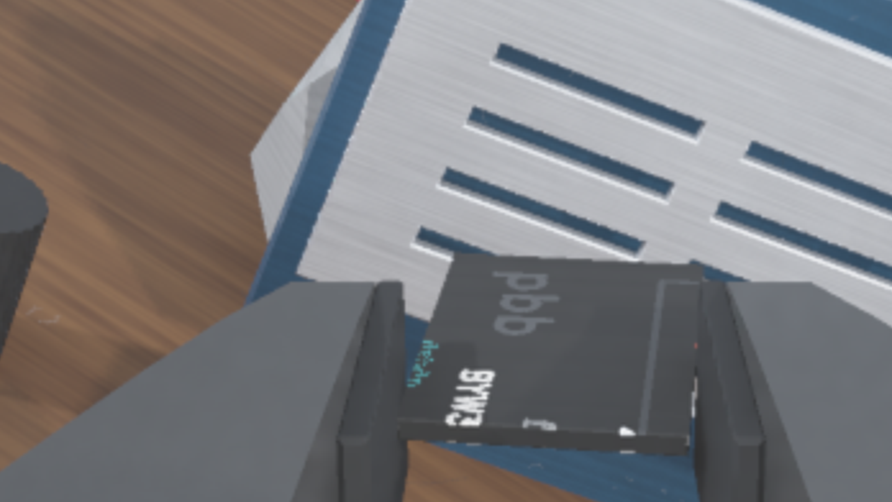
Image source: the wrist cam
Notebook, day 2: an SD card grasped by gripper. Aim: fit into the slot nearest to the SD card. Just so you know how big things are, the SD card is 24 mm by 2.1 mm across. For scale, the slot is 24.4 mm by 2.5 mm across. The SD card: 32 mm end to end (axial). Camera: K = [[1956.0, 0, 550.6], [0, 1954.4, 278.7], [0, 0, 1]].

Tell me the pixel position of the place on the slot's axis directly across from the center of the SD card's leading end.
(574, 292)
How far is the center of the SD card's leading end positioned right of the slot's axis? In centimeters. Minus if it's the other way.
0.05
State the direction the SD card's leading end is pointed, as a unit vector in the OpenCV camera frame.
[0.11, -0.44, 0.89]
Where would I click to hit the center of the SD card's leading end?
(578, 267)
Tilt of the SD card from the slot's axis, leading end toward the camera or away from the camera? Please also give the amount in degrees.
away, 2°
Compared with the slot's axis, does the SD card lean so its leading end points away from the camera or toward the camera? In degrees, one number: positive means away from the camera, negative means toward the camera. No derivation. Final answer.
2
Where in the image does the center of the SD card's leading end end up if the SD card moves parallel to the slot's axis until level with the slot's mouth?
(575, 132)
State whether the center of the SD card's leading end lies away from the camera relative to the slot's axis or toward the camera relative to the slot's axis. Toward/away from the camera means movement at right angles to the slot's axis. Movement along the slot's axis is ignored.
toward
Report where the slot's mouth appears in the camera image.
(571, 155)
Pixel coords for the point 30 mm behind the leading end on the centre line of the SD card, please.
(543, 425)
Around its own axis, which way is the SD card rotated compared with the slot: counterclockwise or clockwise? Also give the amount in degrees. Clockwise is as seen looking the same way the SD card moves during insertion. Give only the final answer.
counterclockwise, 23°
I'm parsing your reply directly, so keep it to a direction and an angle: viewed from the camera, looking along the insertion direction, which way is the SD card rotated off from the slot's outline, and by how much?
counterclockwise 23°
